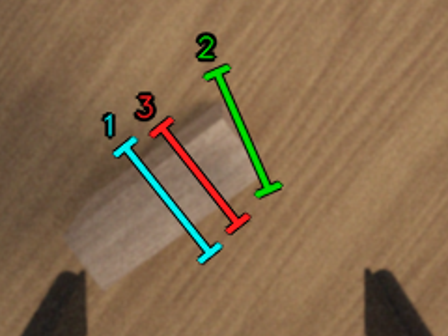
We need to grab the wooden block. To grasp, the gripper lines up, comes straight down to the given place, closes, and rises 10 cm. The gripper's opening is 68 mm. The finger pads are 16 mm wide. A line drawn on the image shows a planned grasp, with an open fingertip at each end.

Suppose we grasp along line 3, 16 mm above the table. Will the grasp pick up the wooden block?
Yes
